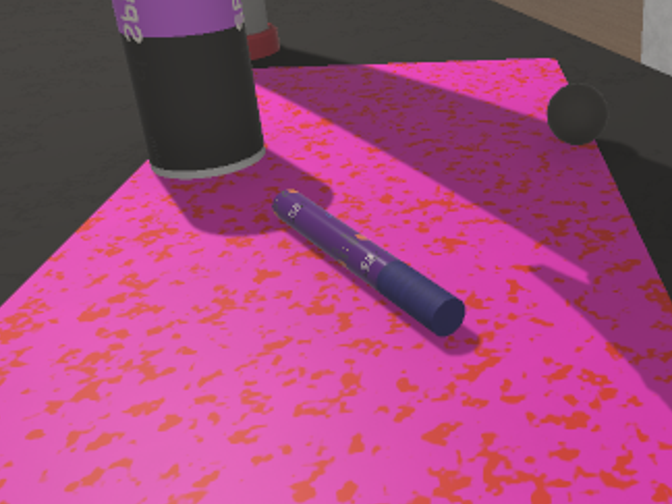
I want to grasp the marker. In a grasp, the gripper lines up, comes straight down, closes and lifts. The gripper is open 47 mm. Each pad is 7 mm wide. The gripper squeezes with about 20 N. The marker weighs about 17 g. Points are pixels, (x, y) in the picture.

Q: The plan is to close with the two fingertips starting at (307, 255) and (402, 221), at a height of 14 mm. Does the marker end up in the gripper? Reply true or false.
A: false
